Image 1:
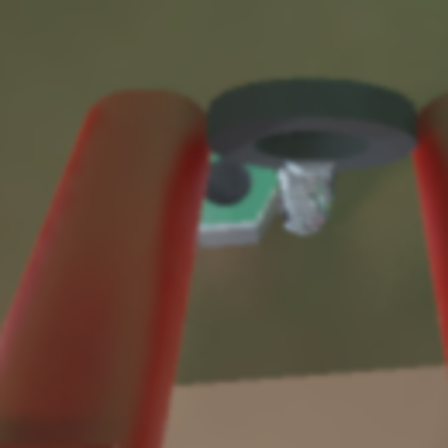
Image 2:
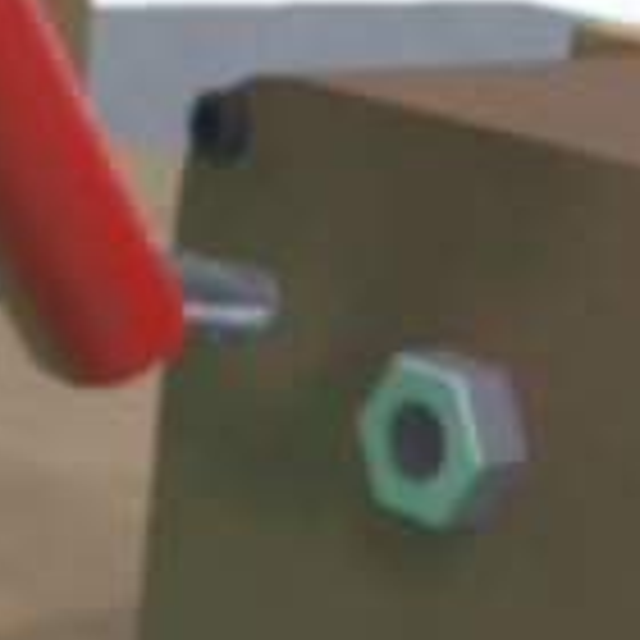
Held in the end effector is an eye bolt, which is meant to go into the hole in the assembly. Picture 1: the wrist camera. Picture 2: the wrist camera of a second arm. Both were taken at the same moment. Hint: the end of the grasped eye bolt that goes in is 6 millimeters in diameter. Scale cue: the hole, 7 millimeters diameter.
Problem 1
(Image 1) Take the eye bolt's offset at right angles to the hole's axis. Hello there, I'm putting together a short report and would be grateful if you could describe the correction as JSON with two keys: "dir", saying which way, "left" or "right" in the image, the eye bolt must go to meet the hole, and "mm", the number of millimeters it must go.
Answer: {"dir": "left", "mm": 9.4}
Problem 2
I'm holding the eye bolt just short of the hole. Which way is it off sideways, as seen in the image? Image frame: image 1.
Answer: Right.
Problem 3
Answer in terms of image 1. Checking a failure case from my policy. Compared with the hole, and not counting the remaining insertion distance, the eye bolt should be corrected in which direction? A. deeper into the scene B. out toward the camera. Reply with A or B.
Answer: A
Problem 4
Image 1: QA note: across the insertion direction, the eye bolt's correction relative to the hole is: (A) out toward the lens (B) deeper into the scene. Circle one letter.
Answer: B
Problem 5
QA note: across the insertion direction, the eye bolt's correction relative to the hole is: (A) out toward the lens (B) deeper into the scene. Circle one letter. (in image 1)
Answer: B
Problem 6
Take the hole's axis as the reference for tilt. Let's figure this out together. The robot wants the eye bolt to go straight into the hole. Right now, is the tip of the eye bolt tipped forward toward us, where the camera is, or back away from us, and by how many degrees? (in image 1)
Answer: Back away from us, 13.5 degrees.
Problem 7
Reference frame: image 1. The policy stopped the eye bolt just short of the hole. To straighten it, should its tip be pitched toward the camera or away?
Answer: Its tip should be pitched toward the camera.
